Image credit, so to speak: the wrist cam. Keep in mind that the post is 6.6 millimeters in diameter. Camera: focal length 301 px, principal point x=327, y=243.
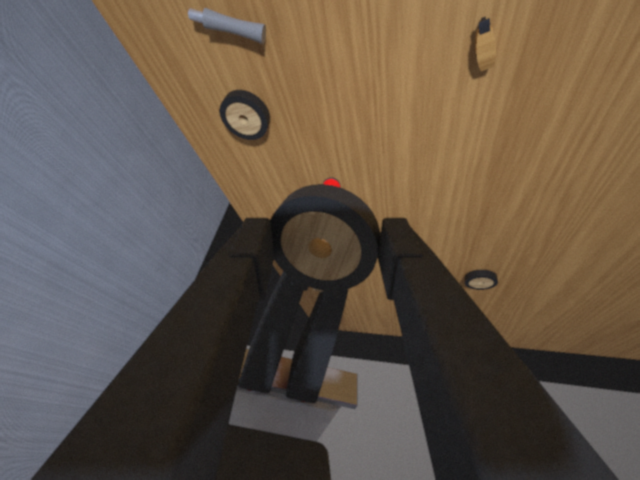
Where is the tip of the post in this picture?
x=319, y=288
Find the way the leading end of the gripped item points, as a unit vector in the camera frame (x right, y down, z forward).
[0.24, -0.56, 0.80]
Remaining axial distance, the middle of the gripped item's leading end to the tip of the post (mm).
4.9 mm
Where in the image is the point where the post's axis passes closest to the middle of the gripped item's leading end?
x=318, y=297
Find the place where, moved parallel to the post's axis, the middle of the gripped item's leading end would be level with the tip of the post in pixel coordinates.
x=328, y=225
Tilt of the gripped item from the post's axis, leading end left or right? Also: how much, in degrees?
right, 10°
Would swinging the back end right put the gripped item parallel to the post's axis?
yes
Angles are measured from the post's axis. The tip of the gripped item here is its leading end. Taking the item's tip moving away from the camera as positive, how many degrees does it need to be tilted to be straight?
2°
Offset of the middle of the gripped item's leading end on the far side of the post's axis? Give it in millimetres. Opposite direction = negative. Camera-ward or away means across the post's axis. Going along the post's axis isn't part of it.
-30.2
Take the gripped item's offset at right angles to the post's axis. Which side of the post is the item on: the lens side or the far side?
the lens side
